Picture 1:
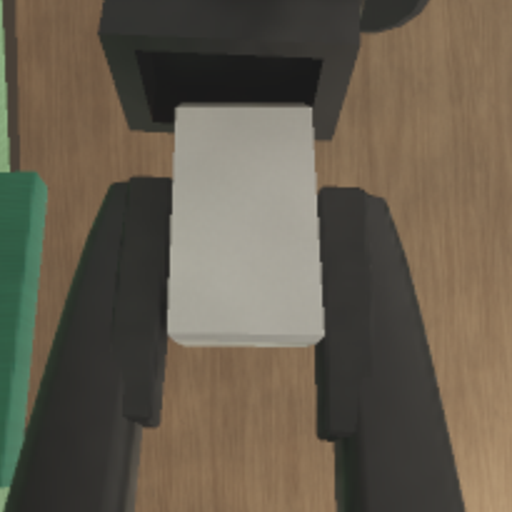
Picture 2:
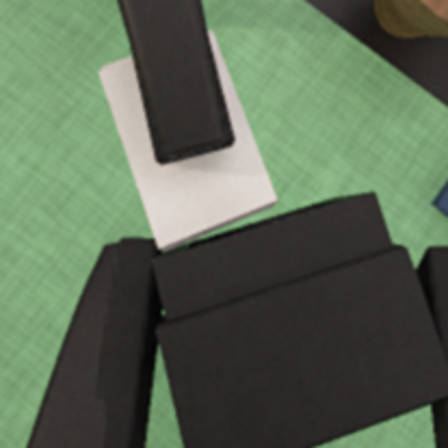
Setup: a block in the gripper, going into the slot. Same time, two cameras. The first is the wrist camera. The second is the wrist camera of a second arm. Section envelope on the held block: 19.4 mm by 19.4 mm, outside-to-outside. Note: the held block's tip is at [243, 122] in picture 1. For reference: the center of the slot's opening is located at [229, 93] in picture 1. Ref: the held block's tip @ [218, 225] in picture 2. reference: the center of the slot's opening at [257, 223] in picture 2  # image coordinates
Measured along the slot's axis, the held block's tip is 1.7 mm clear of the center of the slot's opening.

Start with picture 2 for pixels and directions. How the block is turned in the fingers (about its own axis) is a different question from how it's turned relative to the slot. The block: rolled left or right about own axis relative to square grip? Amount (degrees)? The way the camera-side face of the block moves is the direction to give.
0°

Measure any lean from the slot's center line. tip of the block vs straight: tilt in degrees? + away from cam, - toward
+3°

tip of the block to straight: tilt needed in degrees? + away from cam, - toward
-3°

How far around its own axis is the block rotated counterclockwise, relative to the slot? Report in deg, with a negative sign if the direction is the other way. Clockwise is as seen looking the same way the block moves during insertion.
0

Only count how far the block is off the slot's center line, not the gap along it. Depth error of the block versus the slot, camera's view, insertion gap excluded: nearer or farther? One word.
nearer

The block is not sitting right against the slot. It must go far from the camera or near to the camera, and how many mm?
Far from the camera, by 2.5 mm.

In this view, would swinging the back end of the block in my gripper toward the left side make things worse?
Yes

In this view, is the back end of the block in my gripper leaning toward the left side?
Yes
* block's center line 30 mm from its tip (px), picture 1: [244, 340]
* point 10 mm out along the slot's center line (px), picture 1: [225, 159]
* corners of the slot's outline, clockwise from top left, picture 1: [134, 50], [323, 58], [308, 130], [152, 122]
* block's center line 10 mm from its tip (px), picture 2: [198, 168]
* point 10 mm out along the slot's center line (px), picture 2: [241, 166]
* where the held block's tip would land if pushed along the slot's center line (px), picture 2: [221, 235]
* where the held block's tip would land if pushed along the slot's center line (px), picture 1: [243, 111]

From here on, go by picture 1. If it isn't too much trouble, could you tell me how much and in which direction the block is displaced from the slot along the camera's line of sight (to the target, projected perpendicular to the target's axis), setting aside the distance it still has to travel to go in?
6.5 mm away from the camera
